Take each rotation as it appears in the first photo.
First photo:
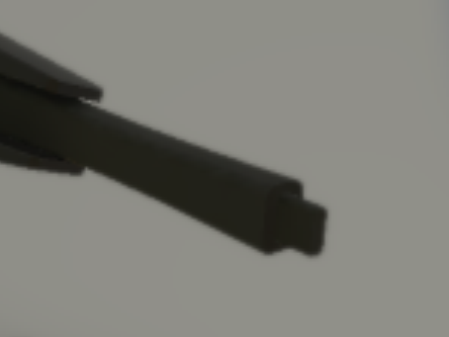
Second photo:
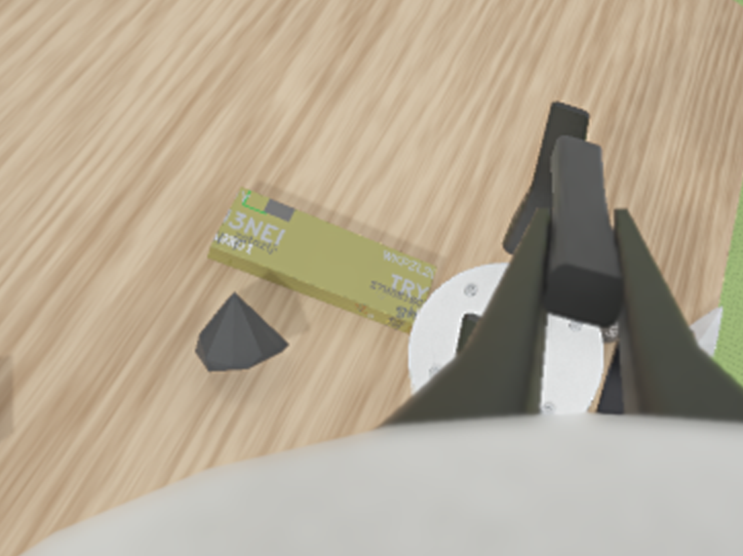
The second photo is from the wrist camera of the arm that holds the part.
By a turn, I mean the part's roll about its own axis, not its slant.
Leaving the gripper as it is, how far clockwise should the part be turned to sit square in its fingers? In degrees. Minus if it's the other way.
+16.9

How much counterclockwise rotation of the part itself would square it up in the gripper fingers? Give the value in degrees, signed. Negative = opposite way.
-16.9
